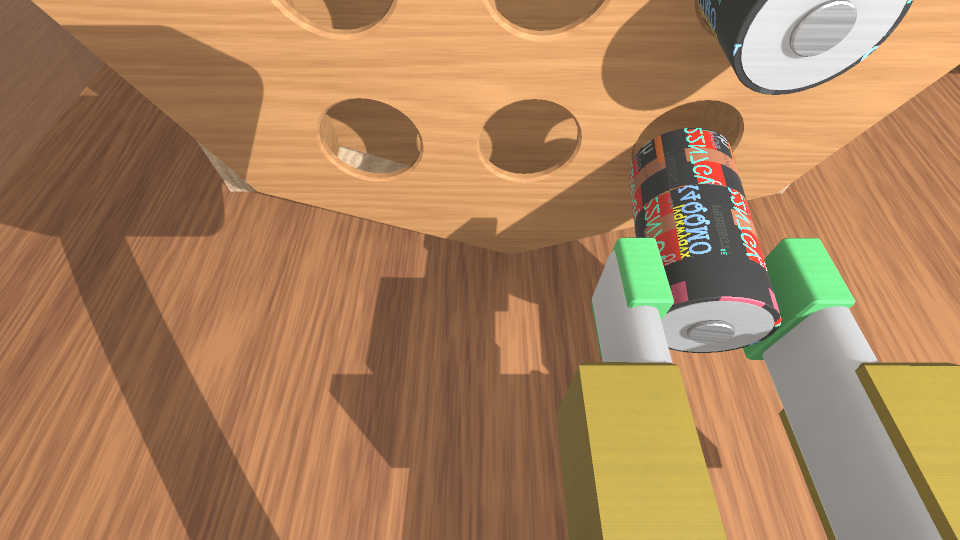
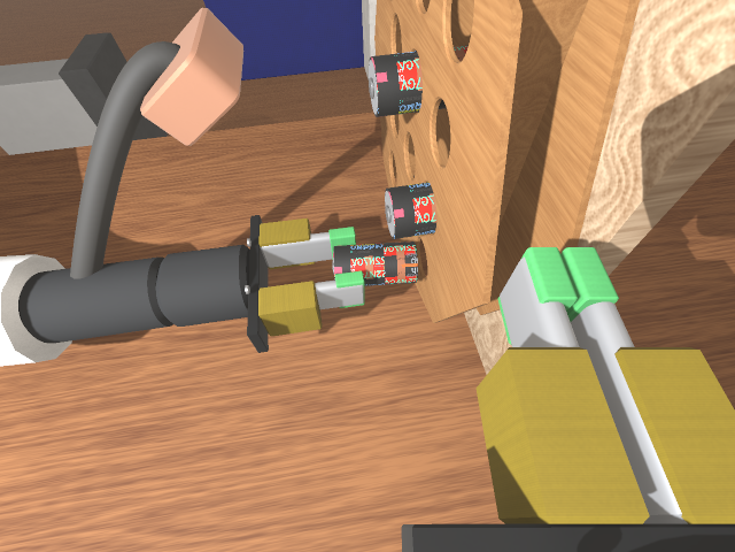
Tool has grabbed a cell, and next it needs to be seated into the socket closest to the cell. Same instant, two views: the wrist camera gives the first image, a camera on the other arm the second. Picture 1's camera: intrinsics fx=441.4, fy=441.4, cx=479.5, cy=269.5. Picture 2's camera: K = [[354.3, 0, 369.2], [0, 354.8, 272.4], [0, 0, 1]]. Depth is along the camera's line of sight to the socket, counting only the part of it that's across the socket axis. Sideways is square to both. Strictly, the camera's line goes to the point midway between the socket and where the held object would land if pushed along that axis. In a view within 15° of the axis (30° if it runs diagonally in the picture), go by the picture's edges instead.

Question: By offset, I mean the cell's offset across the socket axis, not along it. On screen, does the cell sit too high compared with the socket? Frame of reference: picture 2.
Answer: No

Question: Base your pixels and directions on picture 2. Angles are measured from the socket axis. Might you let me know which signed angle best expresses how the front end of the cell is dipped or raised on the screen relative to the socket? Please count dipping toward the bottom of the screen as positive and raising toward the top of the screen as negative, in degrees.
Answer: +5.5°

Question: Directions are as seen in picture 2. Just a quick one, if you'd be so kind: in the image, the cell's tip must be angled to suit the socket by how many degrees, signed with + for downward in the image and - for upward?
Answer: -5.5°

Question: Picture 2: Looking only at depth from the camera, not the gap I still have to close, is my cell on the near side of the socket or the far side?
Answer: It's on the far side.

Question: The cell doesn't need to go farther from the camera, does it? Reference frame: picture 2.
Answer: No, it doesn't.

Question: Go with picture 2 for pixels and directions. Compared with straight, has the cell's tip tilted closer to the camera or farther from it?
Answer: Closer to the camera.
